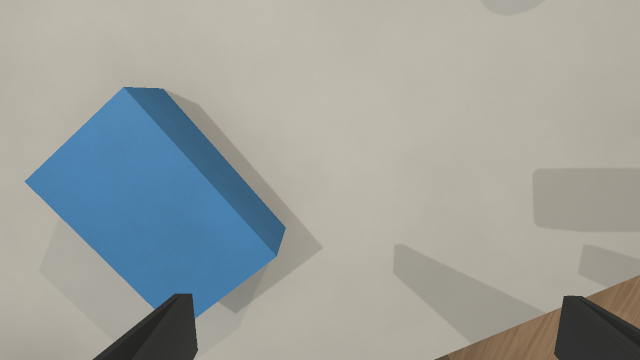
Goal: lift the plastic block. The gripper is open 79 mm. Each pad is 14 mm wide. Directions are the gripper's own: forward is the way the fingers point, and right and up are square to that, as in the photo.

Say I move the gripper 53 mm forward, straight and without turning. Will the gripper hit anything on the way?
No.

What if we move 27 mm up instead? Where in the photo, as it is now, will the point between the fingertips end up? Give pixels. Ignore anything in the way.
(378, 204)

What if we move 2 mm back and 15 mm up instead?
(376, 266)
